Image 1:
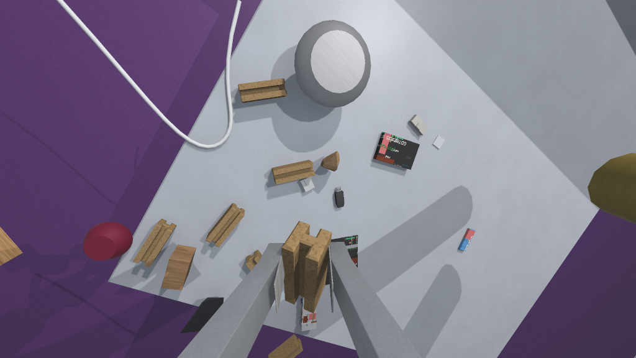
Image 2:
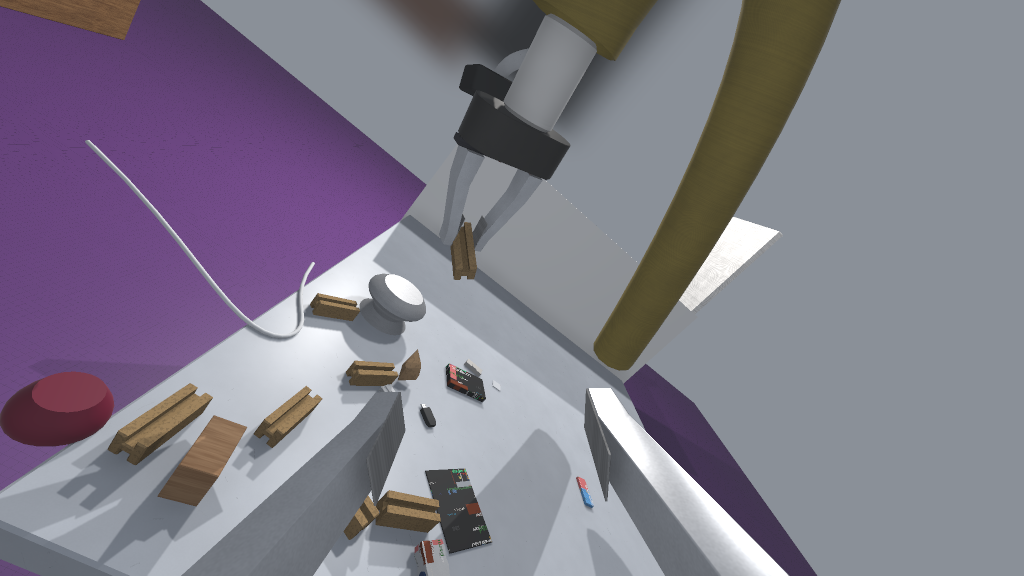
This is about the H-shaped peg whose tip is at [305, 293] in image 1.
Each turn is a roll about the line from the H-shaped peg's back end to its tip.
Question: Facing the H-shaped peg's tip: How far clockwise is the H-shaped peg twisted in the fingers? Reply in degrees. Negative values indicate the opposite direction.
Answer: -23
